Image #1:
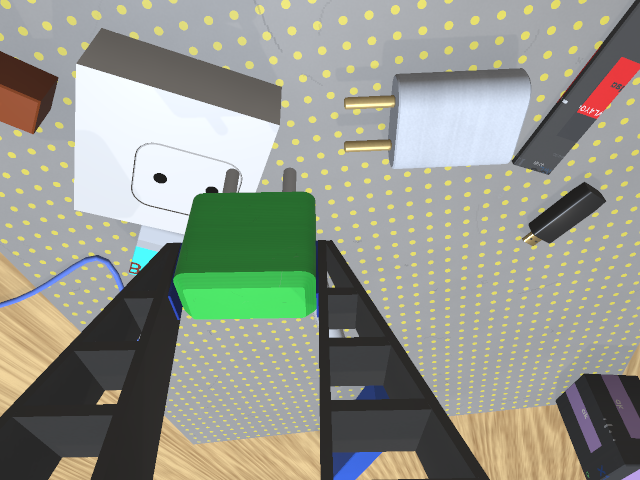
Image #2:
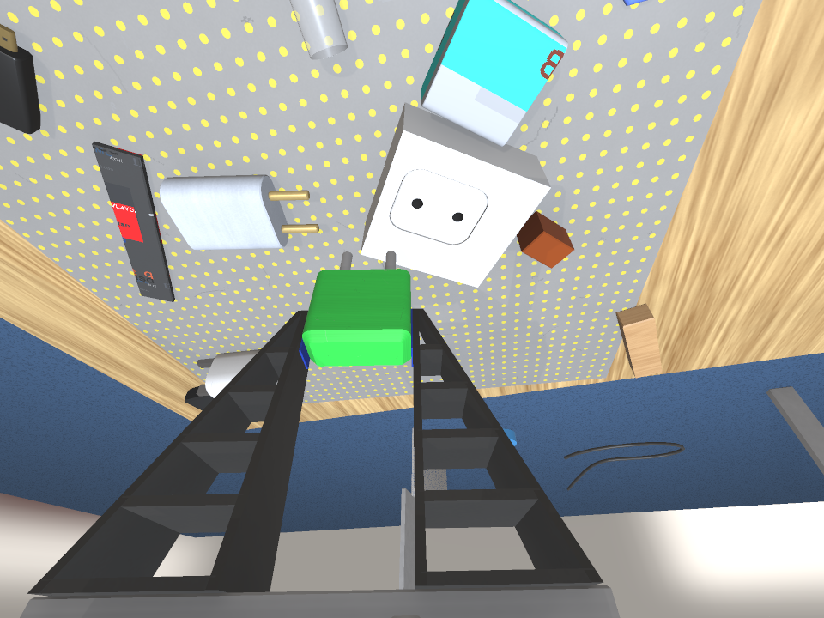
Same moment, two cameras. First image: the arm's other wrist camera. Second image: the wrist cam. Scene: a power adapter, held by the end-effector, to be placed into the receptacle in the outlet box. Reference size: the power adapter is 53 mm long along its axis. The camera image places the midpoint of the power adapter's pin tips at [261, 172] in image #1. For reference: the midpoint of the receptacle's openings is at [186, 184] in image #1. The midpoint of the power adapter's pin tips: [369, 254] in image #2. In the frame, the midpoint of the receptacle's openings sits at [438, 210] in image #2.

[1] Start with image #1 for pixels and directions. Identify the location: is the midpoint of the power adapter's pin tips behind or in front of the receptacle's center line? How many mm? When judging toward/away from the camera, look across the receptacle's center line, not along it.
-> in front, 22.2 mm
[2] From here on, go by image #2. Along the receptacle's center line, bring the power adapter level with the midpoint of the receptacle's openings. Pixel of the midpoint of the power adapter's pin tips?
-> [371, 237]
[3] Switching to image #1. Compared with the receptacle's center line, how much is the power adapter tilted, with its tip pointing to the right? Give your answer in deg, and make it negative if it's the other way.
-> 1
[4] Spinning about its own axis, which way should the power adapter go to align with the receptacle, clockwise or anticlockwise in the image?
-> It should go clockwise.
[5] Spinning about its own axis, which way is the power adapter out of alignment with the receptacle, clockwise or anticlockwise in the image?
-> It's out anticlockwise.
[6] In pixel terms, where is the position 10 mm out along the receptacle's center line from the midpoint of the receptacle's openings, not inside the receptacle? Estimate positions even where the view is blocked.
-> [181, 202]
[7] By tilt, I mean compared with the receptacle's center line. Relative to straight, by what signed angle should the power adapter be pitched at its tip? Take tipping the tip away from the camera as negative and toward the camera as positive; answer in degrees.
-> -2°
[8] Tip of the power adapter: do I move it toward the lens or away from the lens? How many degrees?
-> Away from the lens, 2°
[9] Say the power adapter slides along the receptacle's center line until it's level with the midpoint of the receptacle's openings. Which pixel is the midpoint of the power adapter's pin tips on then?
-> [263, 151]
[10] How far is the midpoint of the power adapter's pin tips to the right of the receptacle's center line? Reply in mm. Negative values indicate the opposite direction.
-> 24.5
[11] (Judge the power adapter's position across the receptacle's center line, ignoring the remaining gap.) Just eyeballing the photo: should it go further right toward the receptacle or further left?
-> It should go further left.
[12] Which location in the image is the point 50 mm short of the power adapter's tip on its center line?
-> [247, 294]
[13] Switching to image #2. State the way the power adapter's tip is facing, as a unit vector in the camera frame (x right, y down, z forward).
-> [-0.01, -0.73, 0.68]
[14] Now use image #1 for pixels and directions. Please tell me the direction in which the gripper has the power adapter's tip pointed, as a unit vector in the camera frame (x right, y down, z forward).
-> [-0.01, -0.73, 0.68]
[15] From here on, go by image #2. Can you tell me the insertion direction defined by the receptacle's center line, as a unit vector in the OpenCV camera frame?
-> [0.00, -0.75, 0.66]
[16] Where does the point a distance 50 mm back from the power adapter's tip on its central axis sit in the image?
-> [358, 347]
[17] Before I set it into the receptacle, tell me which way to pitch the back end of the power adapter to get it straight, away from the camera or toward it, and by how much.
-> Away from the camera by 2°
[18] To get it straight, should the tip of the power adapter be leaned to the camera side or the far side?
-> Lean it 2° to the camera side.
